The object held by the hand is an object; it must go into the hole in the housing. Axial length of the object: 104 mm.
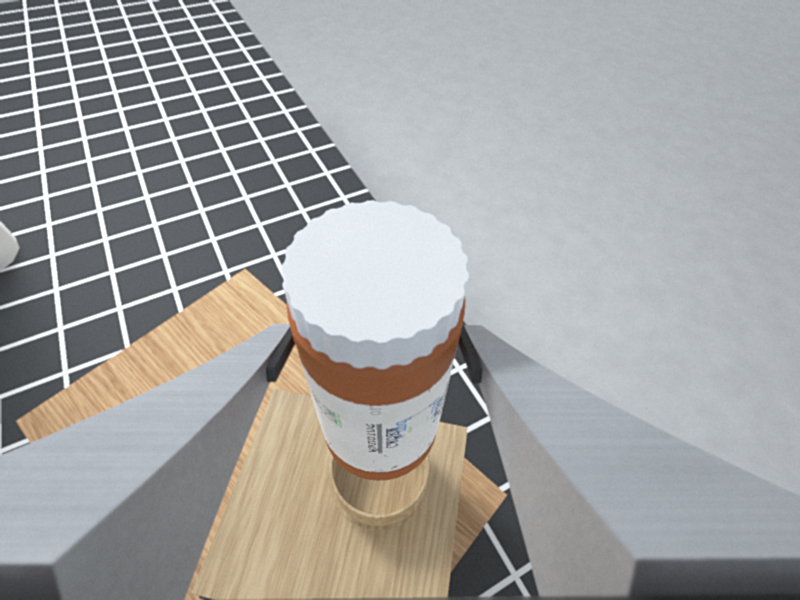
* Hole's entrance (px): (379,463)
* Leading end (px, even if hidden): (380,424)
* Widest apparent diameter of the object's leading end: 102 px
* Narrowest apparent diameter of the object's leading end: 98 px
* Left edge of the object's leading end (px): (329,426)
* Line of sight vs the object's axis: 22 degrees
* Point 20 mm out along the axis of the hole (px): (379,451)
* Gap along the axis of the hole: 66.1 mm
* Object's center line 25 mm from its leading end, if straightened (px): (379,399)
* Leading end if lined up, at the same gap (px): (377,416)
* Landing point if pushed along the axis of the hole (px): (382,470)
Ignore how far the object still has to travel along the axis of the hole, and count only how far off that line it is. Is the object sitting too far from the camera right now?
No
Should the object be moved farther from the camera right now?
Yes
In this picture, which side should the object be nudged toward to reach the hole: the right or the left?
It should be nudged toward the left.
